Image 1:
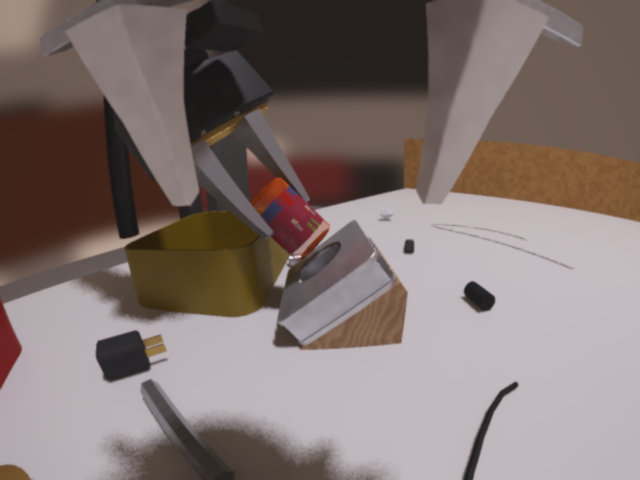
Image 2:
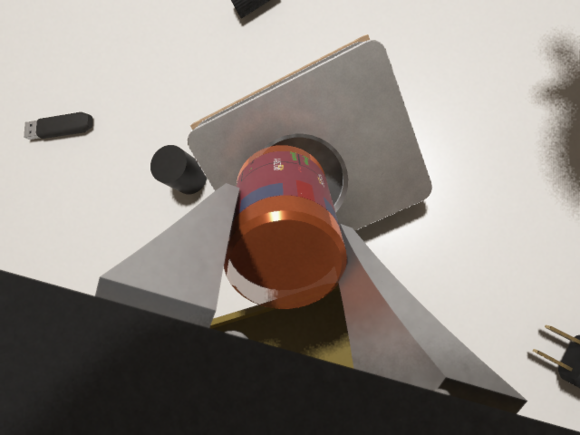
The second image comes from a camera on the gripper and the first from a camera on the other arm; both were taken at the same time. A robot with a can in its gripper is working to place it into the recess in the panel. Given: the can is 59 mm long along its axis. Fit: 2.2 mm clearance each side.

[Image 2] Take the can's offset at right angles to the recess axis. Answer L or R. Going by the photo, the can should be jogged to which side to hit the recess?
R
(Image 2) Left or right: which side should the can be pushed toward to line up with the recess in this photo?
right
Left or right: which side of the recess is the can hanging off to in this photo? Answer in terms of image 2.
left
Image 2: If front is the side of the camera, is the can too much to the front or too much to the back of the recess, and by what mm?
Too much to the front, 4.1 mm.
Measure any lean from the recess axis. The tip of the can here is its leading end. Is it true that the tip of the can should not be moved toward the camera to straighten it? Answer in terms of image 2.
Yes
